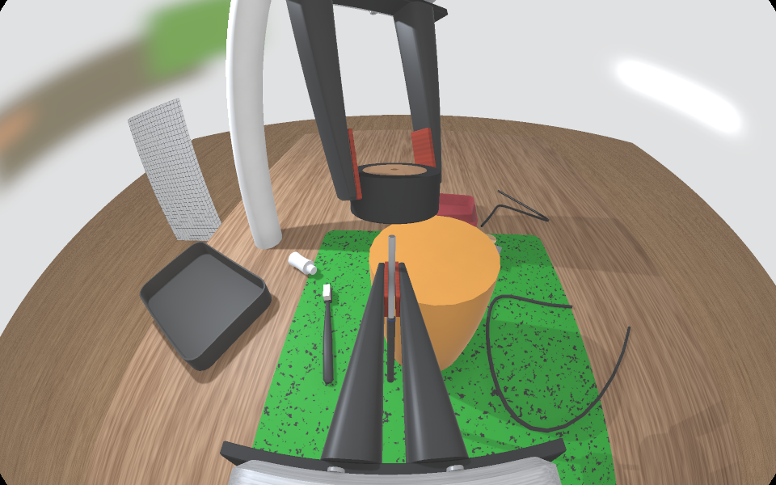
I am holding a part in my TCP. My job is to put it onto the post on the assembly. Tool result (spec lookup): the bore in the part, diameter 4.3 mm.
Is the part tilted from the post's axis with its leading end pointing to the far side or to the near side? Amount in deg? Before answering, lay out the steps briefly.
Leading end at (394, 209)
20 mm back along its center line: (394, 172)
If it were straight, that would be at (395, 173)
The difference has a component of 1.2 px to the far side
At about 0.55 px/mm, that's 1.2 / 0.55 = 2.2 mm
Its back end leans asin(2.2 / 20) = 6° that way, so its leading end points to the near side
=> near side, 6°

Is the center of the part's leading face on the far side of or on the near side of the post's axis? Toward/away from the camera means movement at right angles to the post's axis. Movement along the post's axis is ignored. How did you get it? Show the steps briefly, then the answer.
Leading end at (394, 209), post at (392, 236)
Gap along the axis ≈ 14.9 mm
Pushed straight on, it lands at (394, 233)
Its miss has a component of 2.9 px to the far side
Scale that way ≈ 0.87 px/mm
Offset = 2.9 / 0.87 = 3.3 mm
=> far side

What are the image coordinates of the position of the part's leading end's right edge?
(438, 209)

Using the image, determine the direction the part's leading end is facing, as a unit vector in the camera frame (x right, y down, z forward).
[0.00, 0.91, 0.42]
